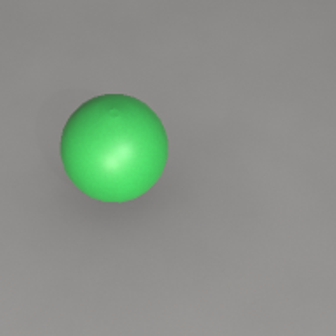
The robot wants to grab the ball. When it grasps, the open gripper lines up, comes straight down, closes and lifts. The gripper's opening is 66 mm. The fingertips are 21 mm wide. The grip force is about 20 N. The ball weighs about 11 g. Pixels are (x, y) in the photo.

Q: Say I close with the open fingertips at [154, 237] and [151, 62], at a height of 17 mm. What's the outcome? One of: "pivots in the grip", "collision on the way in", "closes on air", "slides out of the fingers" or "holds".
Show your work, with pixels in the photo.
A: Way in: clear.
The fingers overlap it by 15 mm from their tips.
Width at the pads: 32 mm
Once gripped, the pads press on it about 10° from head-on.
Weight: about 11 g
Center of mass: [114, 148], 9 mm horizontally from the middle of where it's gripped
The pads can hold that.
Answer: holds
